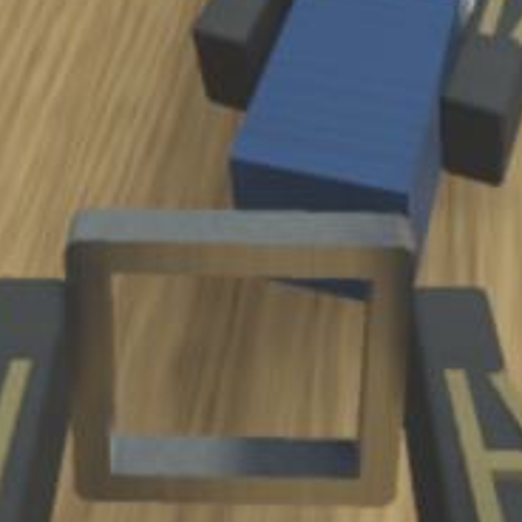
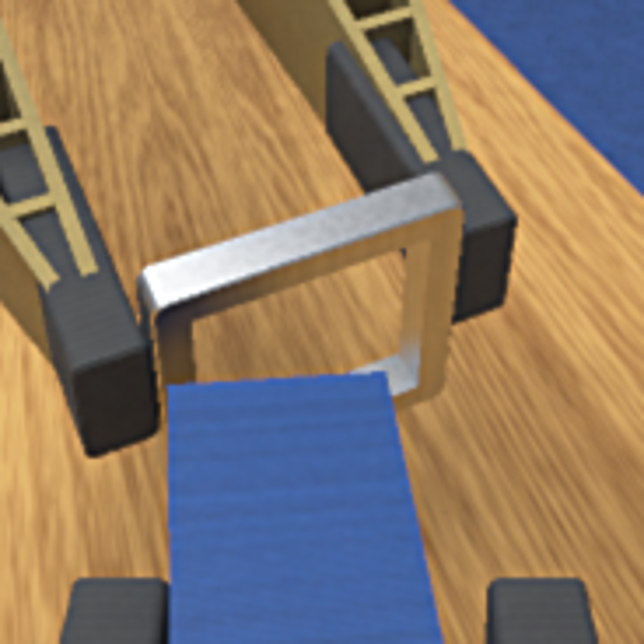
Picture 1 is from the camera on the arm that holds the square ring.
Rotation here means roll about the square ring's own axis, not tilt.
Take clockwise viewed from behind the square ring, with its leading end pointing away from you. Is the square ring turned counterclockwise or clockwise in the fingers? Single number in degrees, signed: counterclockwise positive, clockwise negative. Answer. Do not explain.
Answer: 0
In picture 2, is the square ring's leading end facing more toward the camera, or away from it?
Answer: Toward
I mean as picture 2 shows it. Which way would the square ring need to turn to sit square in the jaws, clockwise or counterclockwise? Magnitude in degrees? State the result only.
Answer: 0 degrees
